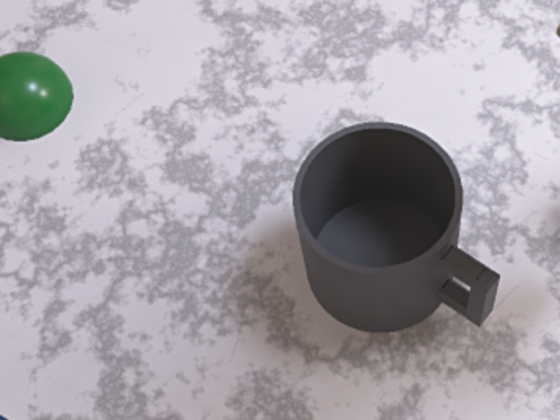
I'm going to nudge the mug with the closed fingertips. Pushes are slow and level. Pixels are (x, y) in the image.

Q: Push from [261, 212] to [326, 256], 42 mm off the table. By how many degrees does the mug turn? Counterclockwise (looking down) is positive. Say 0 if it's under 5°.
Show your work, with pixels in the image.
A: In the image, it goes mostly right.
The center of mass is at [388, 243]. Projected to the push's height, it's at [388, 236].
The push's line passes below the center of mass.
Pushing right, below the center of mass, turns it counterclockwise.
Answer: 26
